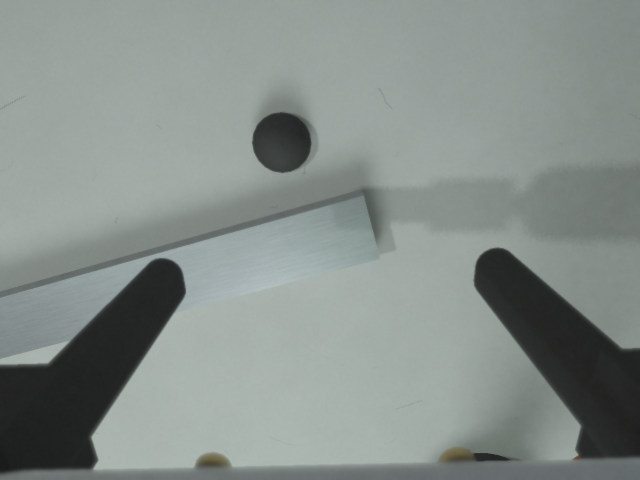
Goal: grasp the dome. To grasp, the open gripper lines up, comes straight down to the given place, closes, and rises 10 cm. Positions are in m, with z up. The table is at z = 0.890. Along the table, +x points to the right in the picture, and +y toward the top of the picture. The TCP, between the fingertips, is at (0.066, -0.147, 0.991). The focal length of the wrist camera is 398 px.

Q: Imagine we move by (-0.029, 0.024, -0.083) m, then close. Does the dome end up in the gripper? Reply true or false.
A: false

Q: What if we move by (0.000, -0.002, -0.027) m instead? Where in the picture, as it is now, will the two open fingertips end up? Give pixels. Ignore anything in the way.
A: (206, 256) and (449, 248)

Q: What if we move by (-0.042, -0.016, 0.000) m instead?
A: (80, 318) and (354, 310)
